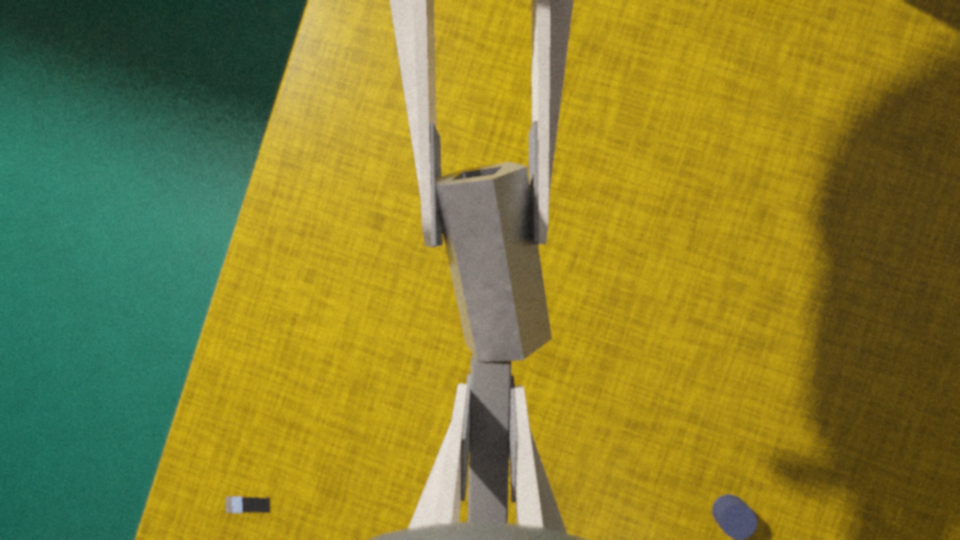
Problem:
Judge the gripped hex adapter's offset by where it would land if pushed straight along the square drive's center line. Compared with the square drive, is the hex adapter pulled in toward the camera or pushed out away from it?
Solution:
Pushed out
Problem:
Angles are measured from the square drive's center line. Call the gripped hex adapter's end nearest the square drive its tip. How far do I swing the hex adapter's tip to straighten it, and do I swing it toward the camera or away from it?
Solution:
15°, toward the camera
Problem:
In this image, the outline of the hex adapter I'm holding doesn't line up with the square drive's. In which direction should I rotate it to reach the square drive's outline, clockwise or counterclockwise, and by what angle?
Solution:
Counterclockwise, 13°.
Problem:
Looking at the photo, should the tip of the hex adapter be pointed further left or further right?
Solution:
It should be pointed further left.
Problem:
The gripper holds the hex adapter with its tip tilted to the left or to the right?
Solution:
The tip is tilted to the right.
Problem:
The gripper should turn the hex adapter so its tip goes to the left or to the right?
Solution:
So the tip goes to the left.
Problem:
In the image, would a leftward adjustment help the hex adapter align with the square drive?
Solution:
Yes
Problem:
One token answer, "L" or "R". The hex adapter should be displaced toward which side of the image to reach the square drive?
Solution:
L
